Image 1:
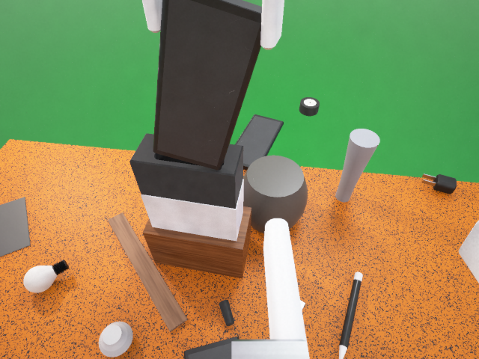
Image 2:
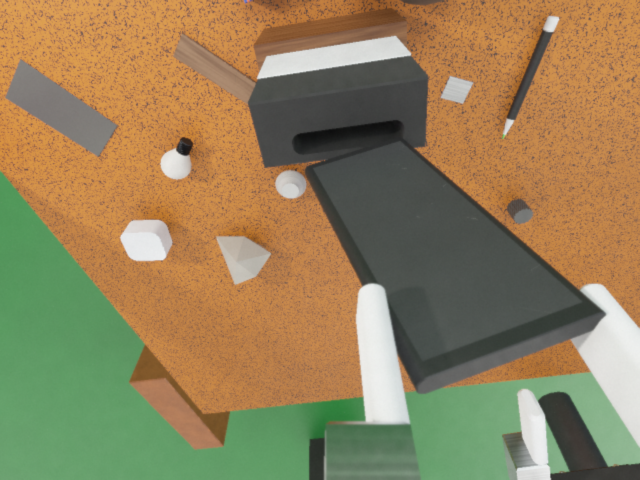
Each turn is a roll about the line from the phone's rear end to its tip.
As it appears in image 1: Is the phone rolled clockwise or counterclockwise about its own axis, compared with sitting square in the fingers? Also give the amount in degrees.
Counterclockwise, 11 degrees
